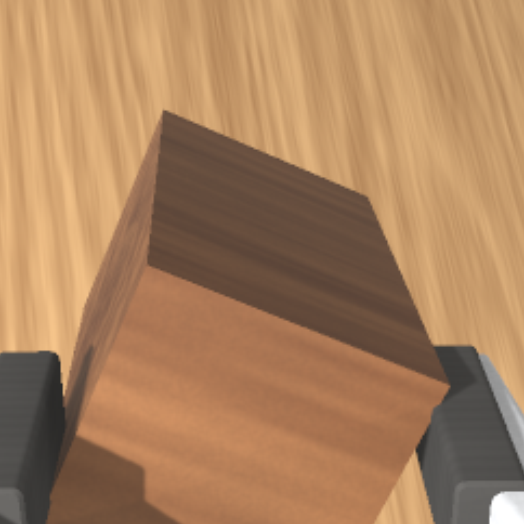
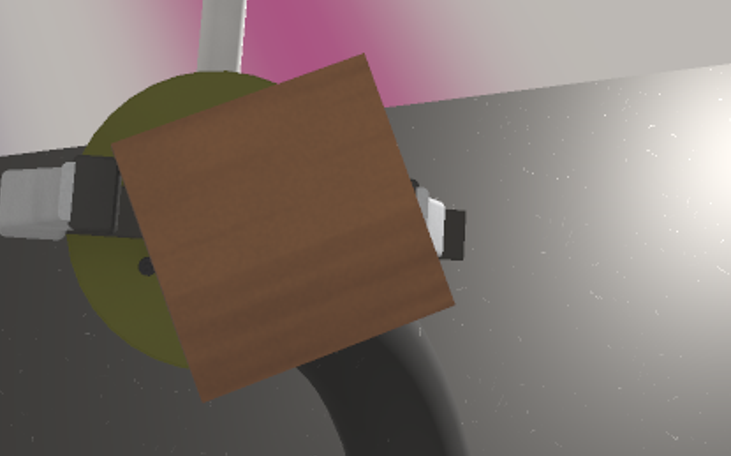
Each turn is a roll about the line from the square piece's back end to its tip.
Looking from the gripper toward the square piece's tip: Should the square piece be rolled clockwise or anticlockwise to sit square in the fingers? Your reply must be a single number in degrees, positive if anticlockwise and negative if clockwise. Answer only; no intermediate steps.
24
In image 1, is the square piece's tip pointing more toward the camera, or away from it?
Away
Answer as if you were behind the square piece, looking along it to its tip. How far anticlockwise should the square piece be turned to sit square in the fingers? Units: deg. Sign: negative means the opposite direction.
24
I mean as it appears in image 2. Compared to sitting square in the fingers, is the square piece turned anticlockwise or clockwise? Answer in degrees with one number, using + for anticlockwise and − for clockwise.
24
